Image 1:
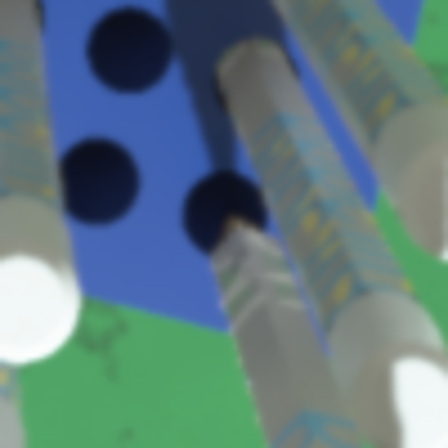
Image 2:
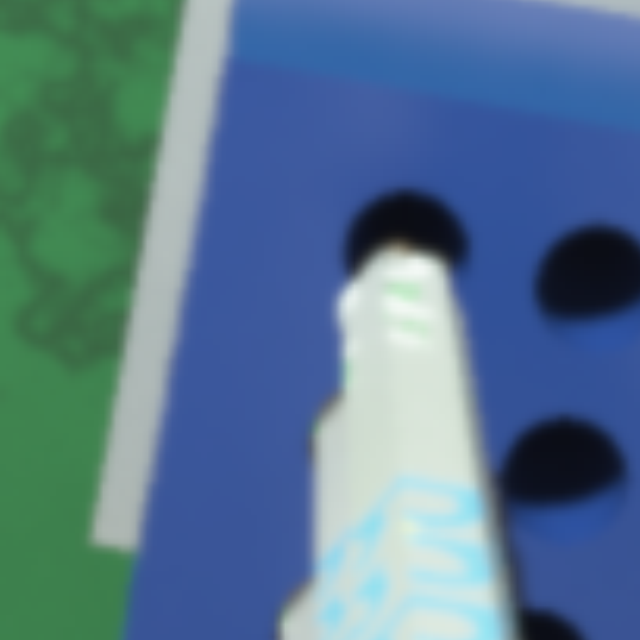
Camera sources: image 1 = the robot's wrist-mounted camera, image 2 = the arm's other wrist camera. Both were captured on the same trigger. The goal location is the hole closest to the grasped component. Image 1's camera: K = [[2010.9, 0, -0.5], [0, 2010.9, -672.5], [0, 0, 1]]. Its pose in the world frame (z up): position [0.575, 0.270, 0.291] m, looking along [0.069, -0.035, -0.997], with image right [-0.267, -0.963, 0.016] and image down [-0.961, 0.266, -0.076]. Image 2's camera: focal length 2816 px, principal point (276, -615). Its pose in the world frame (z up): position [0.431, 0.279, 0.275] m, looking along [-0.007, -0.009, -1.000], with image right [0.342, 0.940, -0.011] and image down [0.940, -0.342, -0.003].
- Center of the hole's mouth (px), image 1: (224, 215)
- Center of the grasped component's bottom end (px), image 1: (232, 219)
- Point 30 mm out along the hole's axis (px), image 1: (266, 333)
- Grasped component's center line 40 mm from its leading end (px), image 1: (291, 386)
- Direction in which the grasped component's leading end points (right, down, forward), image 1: [-0.02, 0.08, 1.00]
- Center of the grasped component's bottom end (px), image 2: (396, 249)
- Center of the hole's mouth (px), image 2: (406, 253)
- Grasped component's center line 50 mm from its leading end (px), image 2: (424, 524)
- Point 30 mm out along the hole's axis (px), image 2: (423, 400)
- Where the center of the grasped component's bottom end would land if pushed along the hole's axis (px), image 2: (396, 249)
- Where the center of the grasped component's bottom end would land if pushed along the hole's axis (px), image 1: (231, 218)
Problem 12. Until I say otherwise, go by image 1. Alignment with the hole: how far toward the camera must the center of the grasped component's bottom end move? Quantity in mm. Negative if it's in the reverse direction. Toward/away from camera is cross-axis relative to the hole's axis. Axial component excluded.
0.6
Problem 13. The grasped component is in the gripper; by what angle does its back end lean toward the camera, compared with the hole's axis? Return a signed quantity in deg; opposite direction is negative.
0
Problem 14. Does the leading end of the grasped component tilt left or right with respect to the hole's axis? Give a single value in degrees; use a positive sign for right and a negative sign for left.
0
